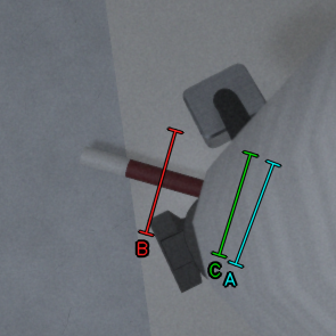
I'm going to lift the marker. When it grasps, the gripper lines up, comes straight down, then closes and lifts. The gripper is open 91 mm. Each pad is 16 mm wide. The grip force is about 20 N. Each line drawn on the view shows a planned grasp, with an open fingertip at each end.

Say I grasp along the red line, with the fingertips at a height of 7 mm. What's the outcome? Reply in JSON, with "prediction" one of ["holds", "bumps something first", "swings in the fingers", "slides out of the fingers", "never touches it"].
{"prediction": "holds"}
